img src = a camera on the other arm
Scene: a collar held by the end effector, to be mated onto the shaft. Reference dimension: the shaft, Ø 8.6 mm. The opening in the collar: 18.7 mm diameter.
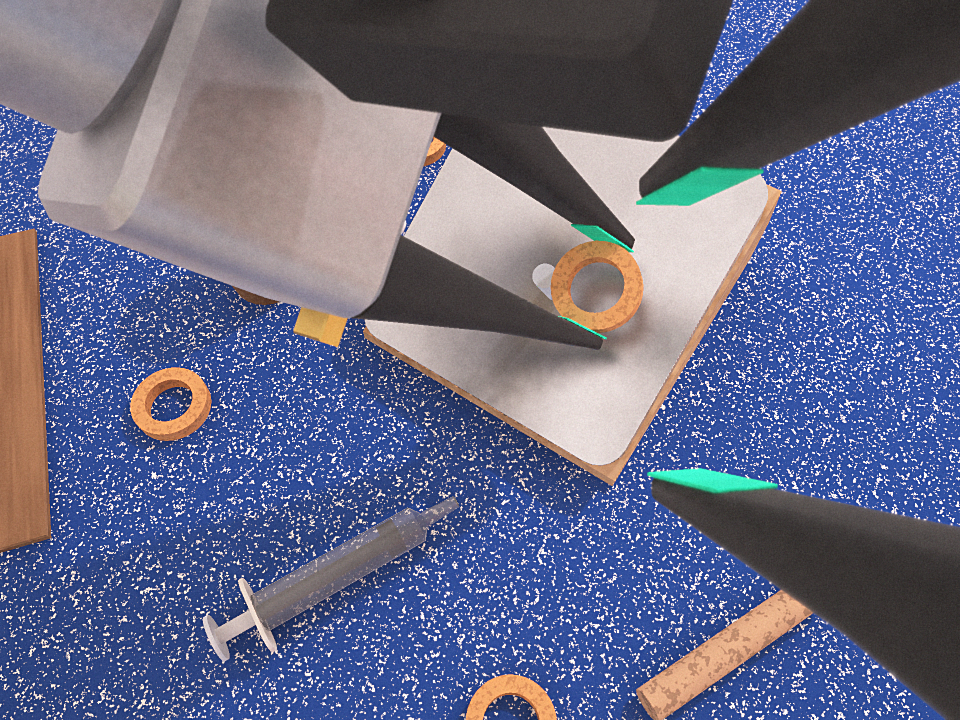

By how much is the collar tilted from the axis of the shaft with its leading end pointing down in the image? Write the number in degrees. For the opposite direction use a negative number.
3
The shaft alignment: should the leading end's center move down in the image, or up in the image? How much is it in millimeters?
5.9 mm up
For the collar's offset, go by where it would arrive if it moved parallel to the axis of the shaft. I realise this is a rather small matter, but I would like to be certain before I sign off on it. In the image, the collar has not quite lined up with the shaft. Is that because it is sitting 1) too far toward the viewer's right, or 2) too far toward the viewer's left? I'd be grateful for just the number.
1
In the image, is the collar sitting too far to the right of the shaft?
Yes
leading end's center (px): (598, 289)
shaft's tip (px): (544, 275)
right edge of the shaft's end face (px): (556, 275)
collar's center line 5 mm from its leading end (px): (596, 285)
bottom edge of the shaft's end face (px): (544, 288)
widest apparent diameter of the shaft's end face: 25 px
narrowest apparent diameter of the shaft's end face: 24 px
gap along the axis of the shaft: 1.6 mm
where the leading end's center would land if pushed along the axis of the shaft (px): (598, 290)
